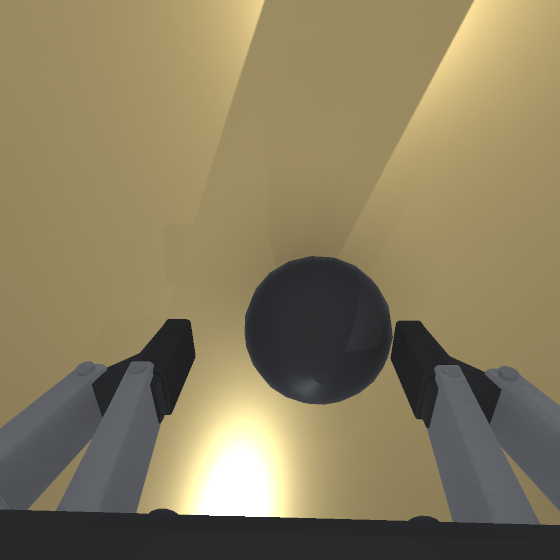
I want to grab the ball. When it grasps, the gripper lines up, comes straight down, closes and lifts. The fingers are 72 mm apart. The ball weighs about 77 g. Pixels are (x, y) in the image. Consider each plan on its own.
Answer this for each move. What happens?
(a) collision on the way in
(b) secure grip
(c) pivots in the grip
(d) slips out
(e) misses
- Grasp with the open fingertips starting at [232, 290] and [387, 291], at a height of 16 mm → b
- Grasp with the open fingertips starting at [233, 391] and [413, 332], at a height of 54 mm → d
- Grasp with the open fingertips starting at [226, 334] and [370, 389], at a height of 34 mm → b
